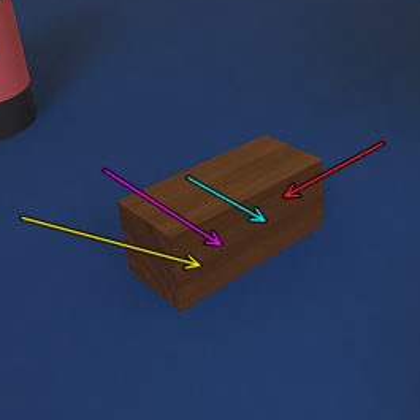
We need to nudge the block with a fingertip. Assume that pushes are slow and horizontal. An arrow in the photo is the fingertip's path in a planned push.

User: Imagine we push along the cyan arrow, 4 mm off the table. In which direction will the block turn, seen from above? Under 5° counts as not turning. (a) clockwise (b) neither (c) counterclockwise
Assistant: a
